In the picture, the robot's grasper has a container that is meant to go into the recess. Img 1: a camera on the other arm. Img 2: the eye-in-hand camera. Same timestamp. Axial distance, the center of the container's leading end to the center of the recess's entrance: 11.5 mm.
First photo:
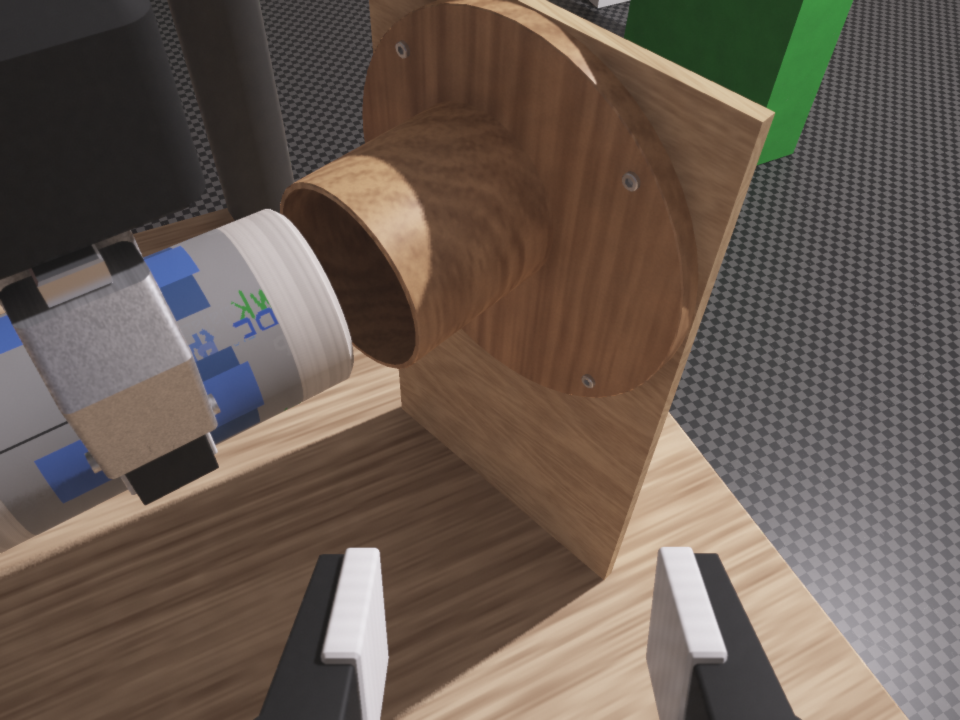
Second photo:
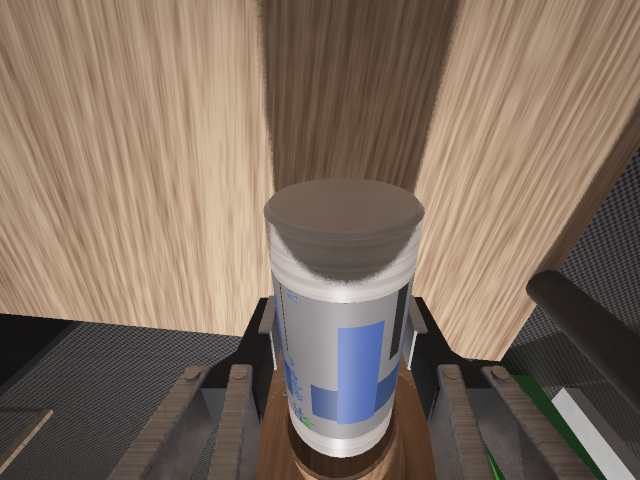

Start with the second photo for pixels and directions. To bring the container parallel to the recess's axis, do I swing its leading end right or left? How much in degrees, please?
Right, 11 degrees
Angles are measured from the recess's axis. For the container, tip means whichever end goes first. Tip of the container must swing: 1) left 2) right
2
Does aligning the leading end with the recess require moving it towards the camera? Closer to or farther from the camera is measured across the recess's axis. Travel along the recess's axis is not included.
No
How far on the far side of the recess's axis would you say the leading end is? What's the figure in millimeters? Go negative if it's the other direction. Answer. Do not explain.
-1.5
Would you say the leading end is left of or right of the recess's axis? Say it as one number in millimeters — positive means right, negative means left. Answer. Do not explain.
2.0
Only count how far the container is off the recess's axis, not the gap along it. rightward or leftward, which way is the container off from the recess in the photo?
rightward
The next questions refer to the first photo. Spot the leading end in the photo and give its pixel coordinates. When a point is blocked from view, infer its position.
(311, 294)
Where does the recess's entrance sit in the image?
(346, 280)
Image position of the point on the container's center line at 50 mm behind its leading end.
(144, 369)
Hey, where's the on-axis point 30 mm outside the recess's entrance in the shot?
(264, 334)
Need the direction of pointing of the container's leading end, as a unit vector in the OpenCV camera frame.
[0.82, -0.44, 0.37]
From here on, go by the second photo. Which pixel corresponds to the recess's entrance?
(339, 410)
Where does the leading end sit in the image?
(339, 399)
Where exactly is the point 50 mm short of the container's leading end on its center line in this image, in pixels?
(340, 332)
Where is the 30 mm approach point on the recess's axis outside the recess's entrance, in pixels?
(328, 377)
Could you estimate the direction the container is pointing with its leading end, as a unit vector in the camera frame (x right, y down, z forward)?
[0.01, 0.89, 0.46]
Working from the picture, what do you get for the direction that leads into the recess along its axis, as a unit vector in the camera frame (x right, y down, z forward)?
[0.20, 0.86, 0.46]
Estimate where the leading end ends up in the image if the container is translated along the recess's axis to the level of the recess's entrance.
(343, 411)
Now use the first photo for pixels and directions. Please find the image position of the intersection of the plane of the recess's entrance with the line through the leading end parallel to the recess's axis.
(341, 274)
